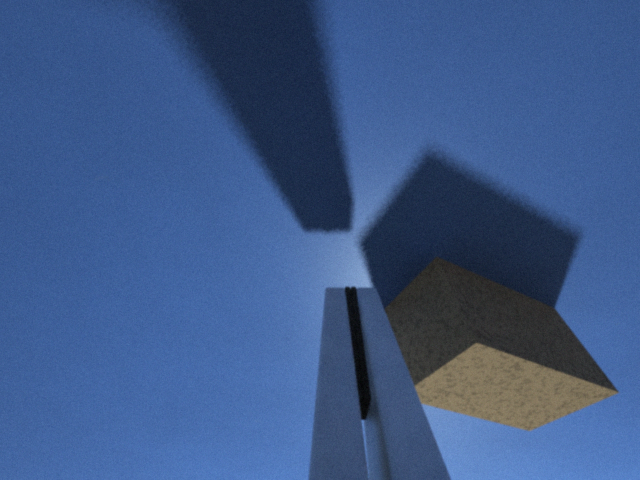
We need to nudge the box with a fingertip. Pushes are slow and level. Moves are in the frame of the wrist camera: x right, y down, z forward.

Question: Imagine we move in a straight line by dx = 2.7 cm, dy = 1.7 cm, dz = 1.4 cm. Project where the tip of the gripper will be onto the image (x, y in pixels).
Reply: (421, 339)

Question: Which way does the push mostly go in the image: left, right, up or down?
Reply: right

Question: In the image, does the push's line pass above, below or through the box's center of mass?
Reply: Below it

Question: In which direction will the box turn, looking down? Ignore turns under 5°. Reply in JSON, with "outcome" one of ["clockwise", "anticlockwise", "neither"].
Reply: {"outcome": "anticlockwise"}

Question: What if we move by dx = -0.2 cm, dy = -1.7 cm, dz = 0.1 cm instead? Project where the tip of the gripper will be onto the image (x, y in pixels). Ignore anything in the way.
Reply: (341, 241)

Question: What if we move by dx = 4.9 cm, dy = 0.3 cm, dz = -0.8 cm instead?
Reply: (528, 312)

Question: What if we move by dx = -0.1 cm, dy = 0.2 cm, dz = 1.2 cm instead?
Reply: (342, 298)
